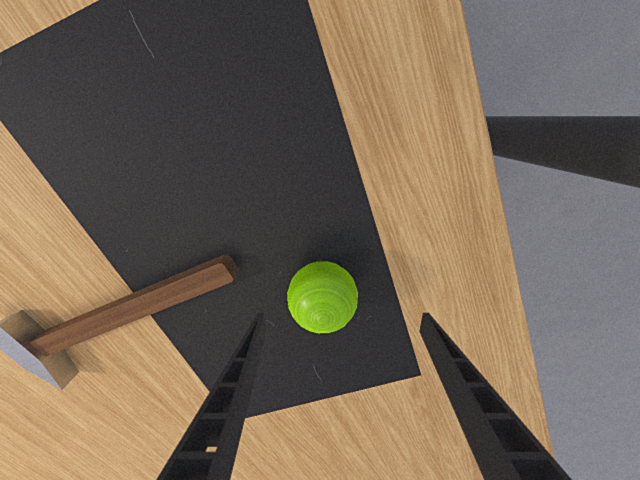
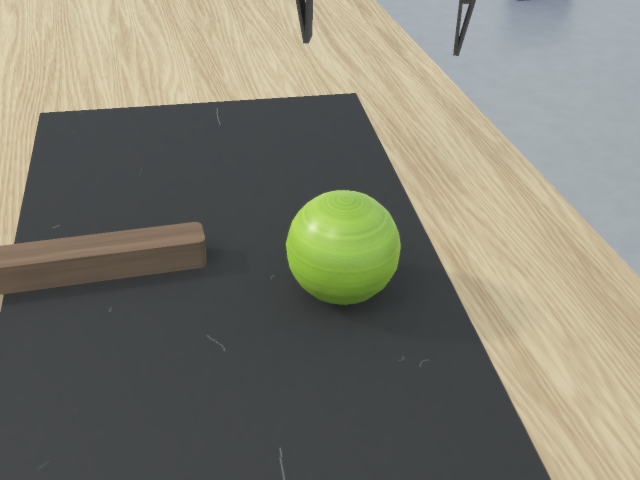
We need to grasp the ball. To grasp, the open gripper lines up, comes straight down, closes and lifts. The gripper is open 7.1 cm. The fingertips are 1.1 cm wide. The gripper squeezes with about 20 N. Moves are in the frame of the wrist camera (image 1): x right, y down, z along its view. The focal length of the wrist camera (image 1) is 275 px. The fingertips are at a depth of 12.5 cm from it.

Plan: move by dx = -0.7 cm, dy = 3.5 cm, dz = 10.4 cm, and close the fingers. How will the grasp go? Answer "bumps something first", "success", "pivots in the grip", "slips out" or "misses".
slips out
